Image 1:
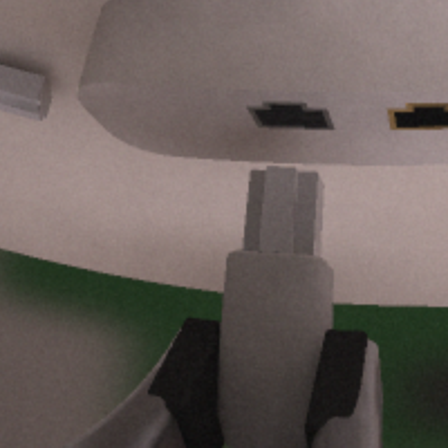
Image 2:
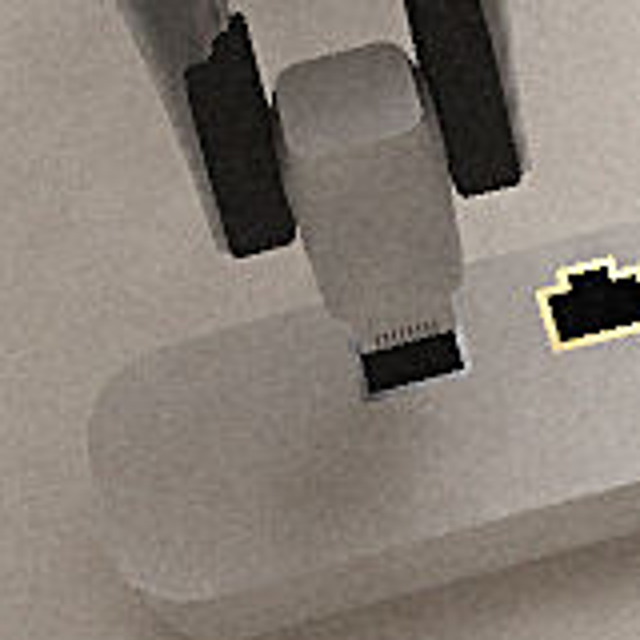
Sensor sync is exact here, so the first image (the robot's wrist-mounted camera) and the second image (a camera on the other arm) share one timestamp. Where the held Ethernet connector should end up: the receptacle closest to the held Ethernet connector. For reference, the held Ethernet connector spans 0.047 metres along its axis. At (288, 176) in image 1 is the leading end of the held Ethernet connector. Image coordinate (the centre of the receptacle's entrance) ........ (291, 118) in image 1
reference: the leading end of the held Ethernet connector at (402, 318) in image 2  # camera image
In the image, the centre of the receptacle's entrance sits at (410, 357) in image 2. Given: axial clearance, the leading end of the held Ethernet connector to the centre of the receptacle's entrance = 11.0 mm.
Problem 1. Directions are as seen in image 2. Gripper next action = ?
It's lined up and straight, so slide it straight in.
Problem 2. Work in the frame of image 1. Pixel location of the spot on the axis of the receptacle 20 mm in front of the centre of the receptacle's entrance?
(282, 226)
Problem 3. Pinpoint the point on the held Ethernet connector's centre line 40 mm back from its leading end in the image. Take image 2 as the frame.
(356, 136)
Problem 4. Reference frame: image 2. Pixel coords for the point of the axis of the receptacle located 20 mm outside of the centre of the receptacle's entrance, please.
(390, 282)
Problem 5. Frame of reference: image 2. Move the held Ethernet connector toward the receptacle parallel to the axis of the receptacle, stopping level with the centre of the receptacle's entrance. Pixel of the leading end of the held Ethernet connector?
(413, 357)
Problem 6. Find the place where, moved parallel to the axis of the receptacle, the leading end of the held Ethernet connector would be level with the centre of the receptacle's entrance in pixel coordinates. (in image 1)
(293, 119)
